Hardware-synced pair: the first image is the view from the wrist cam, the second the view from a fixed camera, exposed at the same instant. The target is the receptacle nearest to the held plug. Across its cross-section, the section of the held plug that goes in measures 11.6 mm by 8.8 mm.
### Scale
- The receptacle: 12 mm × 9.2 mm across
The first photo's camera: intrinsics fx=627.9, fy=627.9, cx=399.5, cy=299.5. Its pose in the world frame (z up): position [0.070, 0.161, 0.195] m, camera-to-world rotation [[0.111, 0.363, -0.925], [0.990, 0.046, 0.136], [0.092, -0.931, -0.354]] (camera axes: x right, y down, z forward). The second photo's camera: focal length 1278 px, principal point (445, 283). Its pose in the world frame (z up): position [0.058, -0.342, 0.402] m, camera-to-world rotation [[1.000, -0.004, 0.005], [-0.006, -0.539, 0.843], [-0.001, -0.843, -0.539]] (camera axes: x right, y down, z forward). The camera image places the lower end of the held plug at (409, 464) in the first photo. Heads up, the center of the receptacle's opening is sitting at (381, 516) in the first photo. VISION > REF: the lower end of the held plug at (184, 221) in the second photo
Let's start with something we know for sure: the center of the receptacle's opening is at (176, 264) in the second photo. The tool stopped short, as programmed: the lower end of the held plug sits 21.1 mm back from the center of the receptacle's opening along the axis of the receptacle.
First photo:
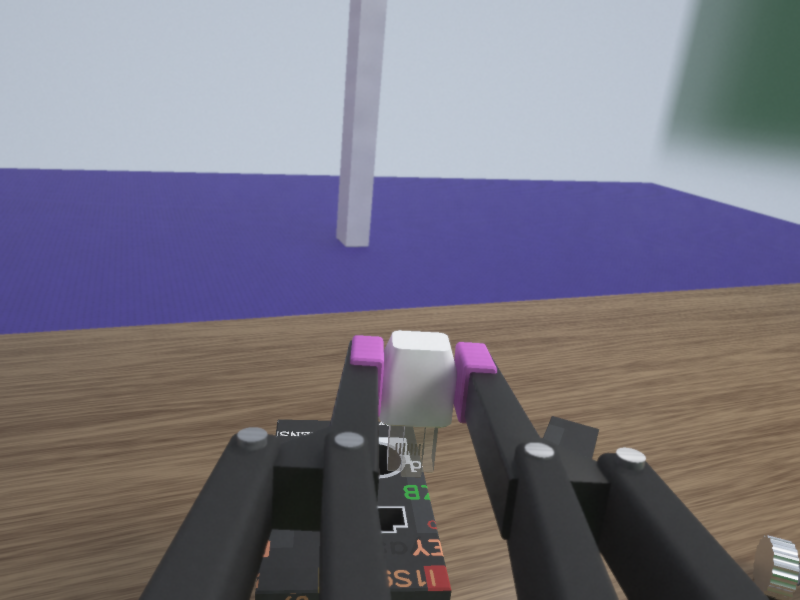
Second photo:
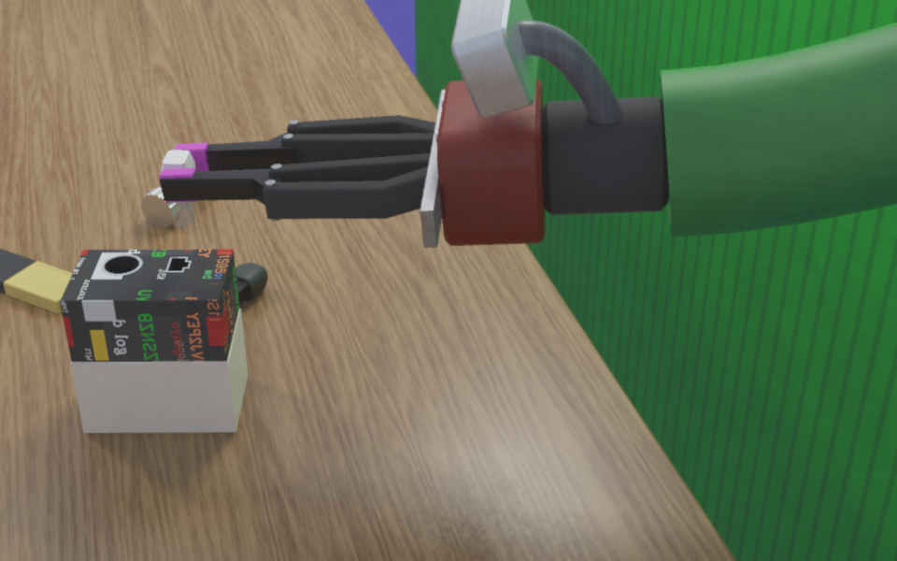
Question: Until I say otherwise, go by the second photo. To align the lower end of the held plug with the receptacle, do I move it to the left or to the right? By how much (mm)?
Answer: 6.4 mm left
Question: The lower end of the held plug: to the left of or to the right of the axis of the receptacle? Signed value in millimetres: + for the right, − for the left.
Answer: 6.4
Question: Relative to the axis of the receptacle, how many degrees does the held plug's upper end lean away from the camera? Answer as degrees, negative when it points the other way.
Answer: -1
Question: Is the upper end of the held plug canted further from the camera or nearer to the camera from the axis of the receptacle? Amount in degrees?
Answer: 1° nearer
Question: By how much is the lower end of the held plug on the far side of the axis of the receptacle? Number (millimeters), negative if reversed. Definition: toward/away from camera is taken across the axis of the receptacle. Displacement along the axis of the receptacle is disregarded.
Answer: 3.6
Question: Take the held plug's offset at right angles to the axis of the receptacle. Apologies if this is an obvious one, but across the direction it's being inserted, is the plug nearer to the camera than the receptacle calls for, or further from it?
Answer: further
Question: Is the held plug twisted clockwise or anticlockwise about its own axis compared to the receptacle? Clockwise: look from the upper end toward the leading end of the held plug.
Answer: clockwise
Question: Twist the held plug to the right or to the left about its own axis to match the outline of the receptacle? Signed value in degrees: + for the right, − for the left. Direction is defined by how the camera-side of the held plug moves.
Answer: 4
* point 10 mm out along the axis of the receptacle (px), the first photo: (384, 486)
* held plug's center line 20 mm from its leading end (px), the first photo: (416, 395)
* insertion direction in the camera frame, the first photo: [-0.09, 0.93, 0.35]
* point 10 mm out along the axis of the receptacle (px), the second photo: (174, 246)
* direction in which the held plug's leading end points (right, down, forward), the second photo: [0.00, 0.83, 0.56]
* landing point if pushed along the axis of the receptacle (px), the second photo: (189, 259)
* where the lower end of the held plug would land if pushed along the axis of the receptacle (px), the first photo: (402, 530)
